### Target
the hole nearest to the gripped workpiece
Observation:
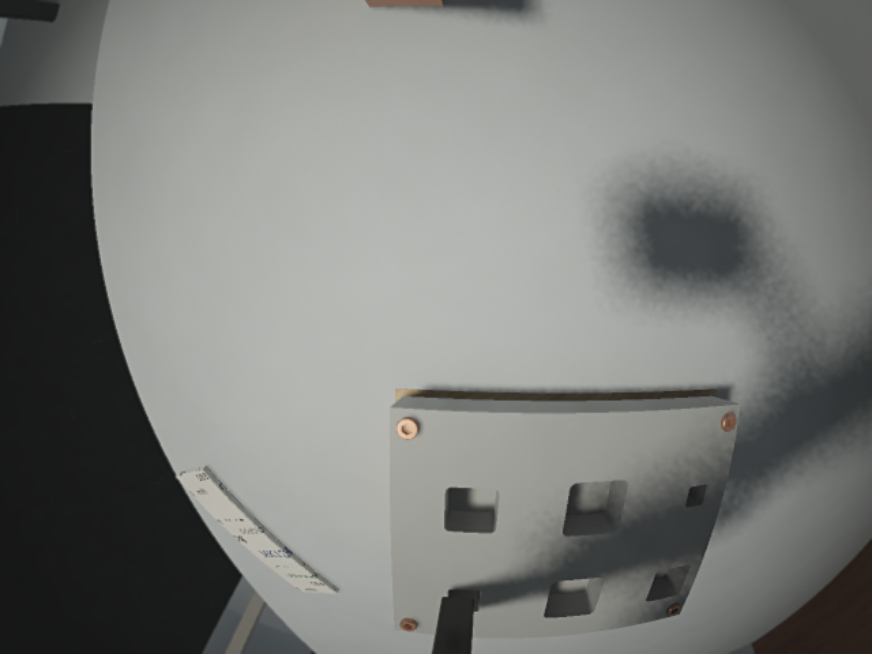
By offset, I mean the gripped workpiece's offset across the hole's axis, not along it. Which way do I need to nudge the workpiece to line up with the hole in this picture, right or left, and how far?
Right, 1.9 mm
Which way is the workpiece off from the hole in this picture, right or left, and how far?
Left, 1.9 mm
